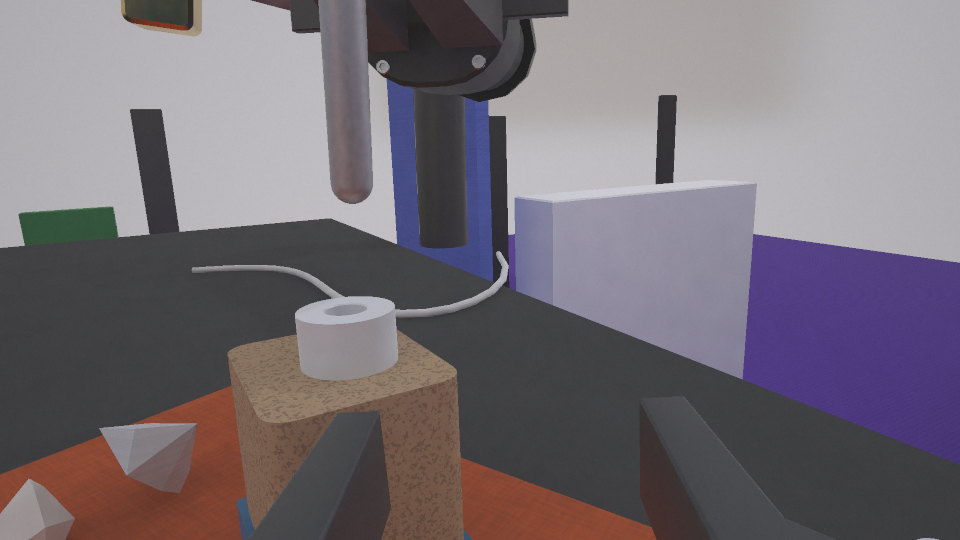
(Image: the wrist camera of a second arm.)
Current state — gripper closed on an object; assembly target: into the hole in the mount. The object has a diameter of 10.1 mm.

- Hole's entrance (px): (345, 309)
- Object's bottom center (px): (353, 203)
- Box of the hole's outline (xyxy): [324, 303, 367, 315]
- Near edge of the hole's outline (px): (345, 315)
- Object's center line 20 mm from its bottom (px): (348, 119)
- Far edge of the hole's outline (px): (345, 303)
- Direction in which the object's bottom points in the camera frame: [-0.02, 0.94, 0.33]
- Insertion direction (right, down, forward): [0.03, 0.98, 0.22]
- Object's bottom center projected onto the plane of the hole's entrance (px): (361, 304)
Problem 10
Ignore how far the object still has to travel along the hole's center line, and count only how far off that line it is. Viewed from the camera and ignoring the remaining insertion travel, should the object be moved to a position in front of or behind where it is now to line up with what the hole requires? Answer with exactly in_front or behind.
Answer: in_front
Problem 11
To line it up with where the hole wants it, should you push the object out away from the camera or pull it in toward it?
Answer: Pull in
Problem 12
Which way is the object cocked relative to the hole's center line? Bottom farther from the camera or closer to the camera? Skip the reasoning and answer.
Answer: Farther
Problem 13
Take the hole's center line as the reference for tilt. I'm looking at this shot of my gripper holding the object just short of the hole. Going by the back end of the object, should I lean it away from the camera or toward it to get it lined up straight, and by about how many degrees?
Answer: Away from the camera, 7°
